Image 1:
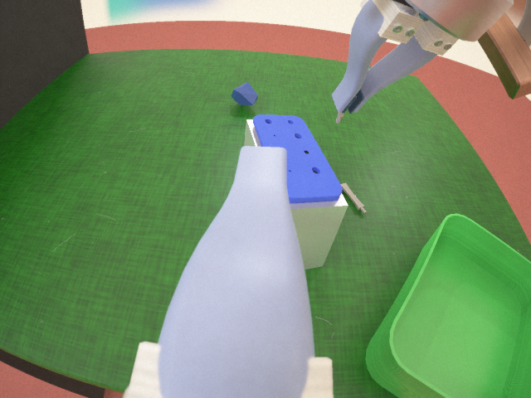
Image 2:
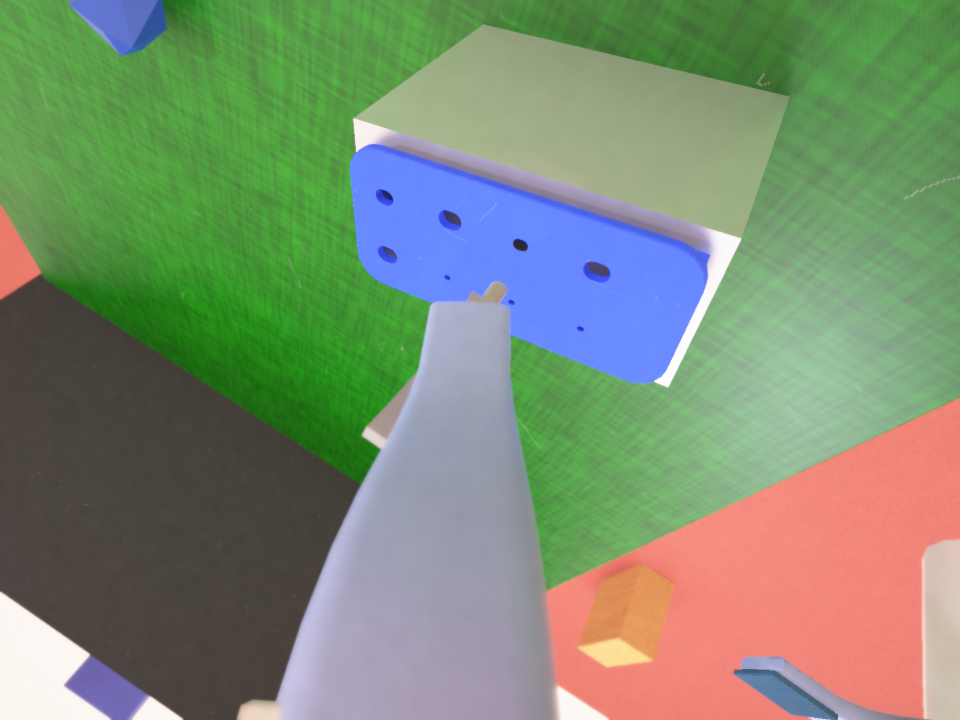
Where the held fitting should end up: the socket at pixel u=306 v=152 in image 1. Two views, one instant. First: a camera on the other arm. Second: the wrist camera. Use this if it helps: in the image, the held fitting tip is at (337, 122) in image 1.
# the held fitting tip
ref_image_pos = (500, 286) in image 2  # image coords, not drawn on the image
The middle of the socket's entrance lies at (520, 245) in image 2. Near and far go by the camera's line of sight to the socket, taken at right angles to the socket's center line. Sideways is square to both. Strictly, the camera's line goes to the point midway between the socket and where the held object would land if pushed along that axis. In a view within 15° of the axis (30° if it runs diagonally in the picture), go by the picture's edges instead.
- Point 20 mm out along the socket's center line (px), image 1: (313, 130)
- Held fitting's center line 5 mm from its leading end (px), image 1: (339, 116)
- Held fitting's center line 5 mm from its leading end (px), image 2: (490, 300)
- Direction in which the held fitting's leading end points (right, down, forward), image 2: [0.43, -0.64, 0.63]
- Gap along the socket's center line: 33.2 mm
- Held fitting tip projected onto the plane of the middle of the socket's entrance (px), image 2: (557, 215)
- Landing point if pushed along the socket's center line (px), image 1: (324, 159)
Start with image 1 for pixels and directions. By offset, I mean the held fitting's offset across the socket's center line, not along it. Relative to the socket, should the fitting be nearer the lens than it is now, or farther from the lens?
Farther
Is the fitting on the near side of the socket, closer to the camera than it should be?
Yes
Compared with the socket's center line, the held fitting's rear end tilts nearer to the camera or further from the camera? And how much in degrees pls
Nearer, 2 degrees
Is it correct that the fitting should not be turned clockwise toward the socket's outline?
Yes
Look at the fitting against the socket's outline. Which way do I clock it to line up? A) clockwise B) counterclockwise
B
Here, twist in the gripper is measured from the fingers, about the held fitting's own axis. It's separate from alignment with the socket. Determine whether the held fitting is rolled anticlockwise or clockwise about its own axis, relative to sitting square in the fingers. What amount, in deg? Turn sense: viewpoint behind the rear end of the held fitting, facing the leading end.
Clockwise, 25 degrees
